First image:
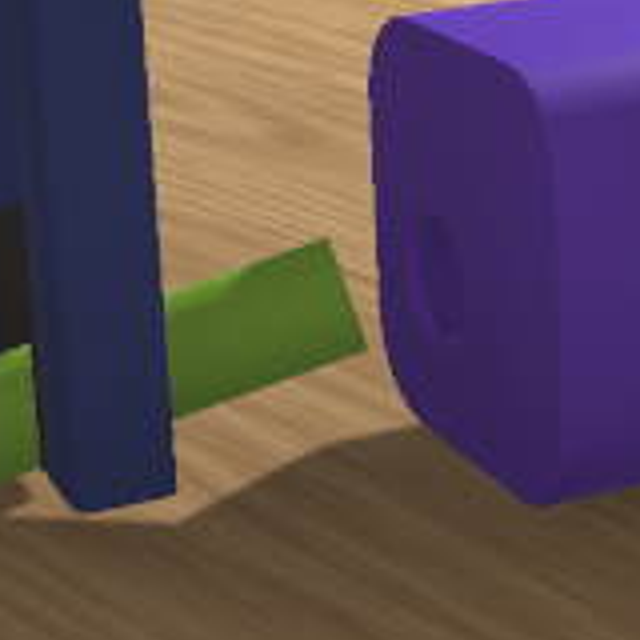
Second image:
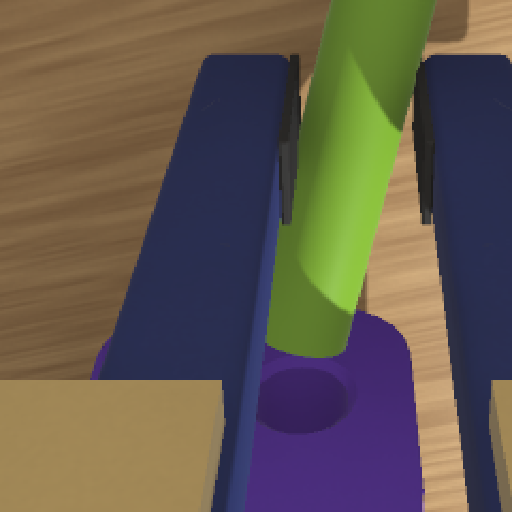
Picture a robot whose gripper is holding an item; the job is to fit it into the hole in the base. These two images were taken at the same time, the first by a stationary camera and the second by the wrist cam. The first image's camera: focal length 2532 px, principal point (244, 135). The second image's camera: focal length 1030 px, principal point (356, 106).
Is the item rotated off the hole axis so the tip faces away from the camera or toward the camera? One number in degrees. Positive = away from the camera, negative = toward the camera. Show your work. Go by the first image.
If it were straight, the item would be seen about 69° from end-on
It's seen about 88° from end-on
Its tail end leans 88 - 69 = 19° away from the camera, so its tip points toward the camera
Final answer: -19
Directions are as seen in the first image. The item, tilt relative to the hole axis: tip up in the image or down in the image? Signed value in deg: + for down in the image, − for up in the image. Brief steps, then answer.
Tip at (347, 293)
30 mm back along its center line: (97, 383)
If it were straight, that would be at (94, 339)
The difference has a component of 44.1 px down in the image
At about 9.02 px/mm, that's 44.1 / 9.02 = 4.9 mm
Its tail end leans asin(4.9 / 30) = 9° that way, so its tip points up in the image
Final answer: -9
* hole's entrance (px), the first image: (433, 277)
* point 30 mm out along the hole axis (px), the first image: (186, 322)
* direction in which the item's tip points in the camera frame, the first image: [0.94, -0.34, 0.01]
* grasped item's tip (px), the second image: (298, 334)
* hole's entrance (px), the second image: (300, 392)
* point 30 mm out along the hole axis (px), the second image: (295, 220)
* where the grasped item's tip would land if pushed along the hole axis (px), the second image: (300, 392)
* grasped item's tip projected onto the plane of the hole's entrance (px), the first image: (433, 277)
